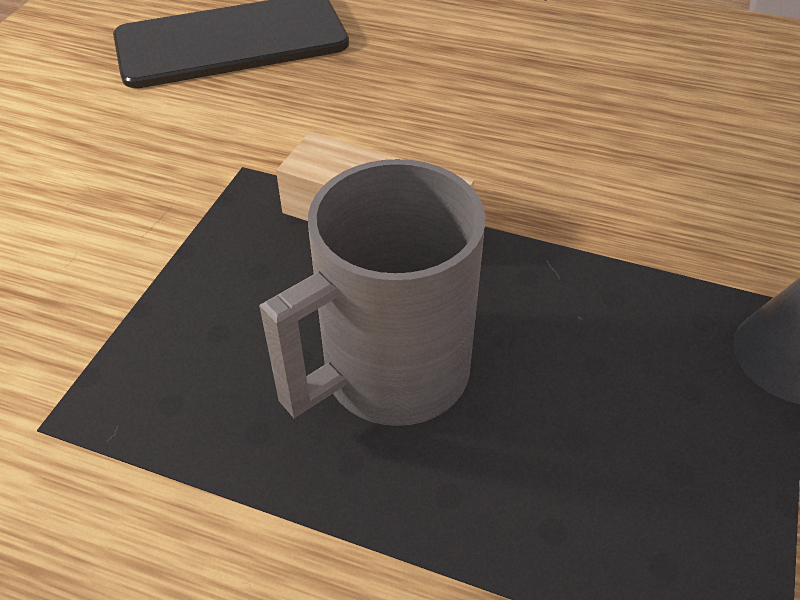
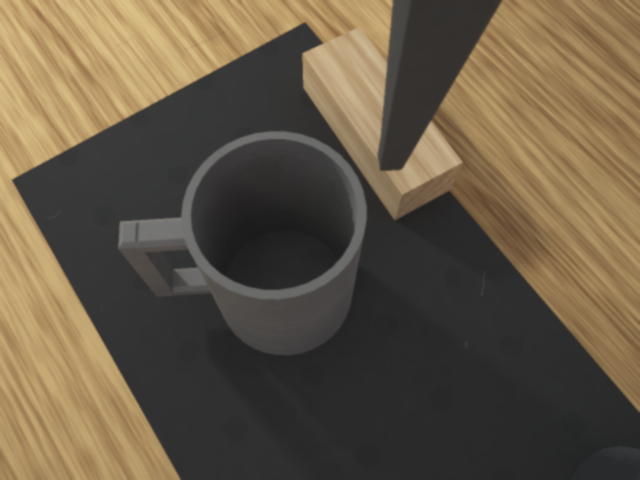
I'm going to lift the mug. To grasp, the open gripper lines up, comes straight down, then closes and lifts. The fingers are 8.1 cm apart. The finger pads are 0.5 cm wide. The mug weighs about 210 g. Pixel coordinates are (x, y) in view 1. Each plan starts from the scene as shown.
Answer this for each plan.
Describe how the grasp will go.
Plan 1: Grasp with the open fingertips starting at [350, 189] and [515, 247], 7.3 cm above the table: It slips out as the fingers close.
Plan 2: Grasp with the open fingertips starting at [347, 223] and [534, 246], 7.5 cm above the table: A finger hits the mug on the way in.
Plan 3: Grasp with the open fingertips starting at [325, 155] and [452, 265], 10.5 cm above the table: The fingers miss it, and close on air.
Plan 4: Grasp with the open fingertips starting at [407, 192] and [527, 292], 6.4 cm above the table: A finger catches its edge, and pushes it aside.
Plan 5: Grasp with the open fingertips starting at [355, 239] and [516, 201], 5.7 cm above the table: A finger hits the mug on the way in.
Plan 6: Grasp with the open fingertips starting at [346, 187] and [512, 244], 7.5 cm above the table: It slips out as the fingers close.
